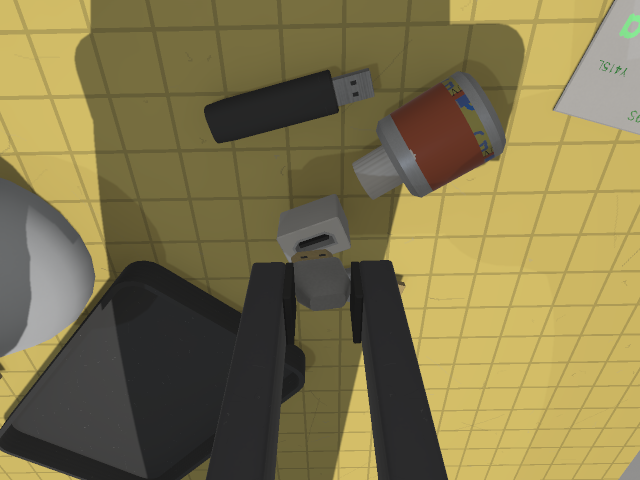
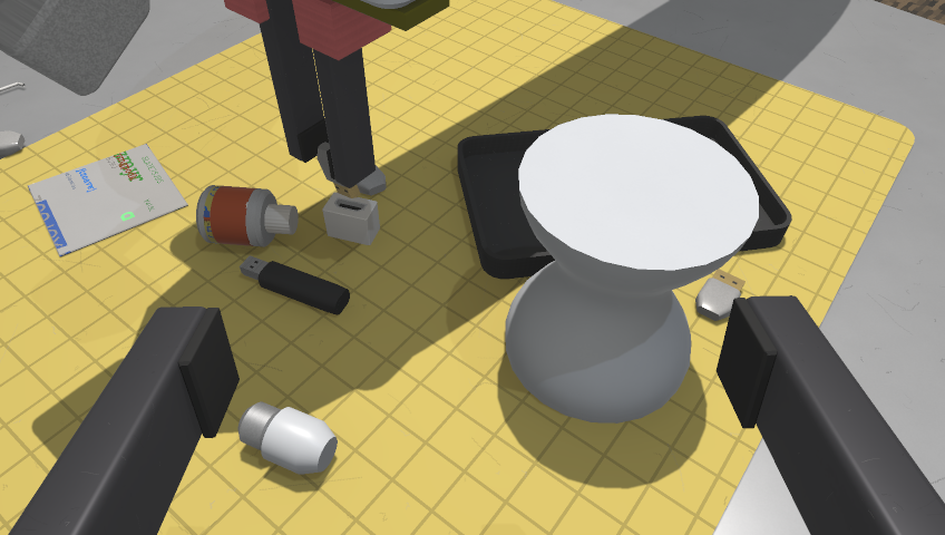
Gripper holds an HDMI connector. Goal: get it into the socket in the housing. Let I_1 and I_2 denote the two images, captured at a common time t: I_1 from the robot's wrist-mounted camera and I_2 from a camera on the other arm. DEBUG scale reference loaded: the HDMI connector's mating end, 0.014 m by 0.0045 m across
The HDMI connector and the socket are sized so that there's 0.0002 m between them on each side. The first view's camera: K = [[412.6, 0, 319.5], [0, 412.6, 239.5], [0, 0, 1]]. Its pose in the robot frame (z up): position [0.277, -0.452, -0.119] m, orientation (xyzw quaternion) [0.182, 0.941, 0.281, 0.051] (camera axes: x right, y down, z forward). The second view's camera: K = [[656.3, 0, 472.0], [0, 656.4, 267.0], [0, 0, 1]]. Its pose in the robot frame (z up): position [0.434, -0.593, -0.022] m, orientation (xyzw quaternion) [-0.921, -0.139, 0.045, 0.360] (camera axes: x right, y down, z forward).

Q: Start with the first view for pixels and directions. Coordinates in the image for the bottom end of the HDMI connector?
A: (311, 256)
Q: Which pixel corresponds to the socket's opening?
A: (314, 243)
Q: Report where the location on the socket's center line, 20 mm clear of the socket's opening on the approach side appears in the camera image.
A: (313, 278)
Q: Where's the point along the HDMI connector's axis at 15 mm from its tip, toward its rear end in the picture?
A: (319, 278)
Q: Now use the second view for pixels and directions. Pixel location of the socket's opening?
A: (349, 205)
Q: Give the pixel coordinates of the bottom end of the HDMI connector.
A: (347, 193)
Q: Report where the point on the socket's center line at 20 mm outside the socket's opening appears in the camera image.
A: (344, 173)
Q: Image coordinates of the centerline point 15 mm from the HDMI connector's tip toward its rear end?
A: (337, 169)
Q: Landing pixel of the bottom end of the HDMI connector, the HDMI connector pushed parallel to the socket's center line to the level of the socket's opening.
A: (350, 206)
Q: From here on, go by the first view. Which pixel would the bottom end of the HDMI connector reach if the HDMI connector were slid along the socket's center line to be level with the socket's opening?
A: (311, 241)
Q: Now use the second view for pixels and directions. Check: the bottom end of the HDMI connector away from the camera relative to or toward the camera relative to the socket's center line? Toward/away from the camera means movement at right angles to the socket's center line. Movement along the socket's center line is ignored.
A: toward
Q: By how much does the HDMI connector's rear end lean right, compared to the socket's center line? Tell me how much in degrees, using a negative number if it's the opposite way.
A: -12
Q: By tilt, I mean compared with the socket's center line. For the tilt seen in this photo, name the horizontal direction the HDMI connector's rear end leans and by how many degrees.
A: Left, 12°
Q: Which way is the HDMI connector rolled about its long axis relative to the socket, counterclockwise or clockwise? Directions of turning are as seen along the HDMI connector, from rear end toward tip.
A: clockwise
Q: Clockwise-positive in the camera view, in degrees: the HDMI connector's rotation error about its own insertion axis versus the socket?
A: 21°
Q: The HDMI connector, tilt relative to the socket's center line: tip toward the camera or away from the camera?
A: toward
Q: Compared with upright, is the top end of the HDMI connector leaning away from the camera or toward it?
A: away
